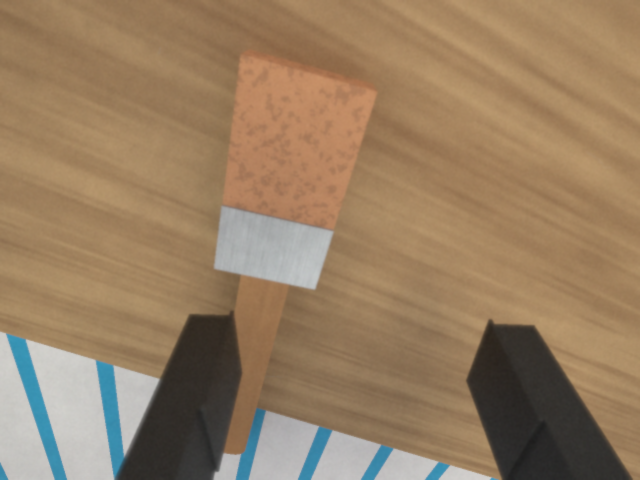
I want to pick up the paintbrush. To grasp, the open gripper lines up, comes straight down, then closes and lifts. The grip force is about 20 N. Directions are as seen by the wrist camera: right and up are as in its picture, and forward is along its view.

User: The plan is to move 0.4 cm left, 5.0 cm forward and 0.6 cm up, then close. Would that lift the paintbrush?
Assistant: No

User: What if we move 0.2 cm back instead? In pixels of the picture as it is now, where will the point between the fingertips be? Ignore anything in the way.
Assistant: (358, 350)

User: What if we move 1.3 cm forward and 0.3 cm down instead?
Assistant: (352, 346)
